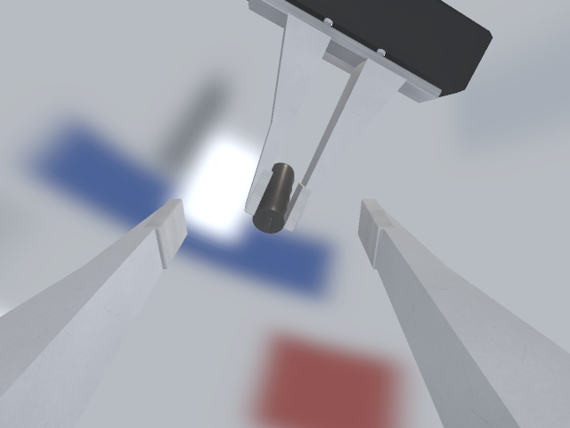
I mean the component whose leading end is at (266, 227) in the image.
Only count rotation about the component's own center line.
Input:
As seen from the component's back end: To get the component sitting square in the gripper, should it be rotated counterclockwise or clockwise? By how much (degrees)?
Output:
Counterclockwise, 11°
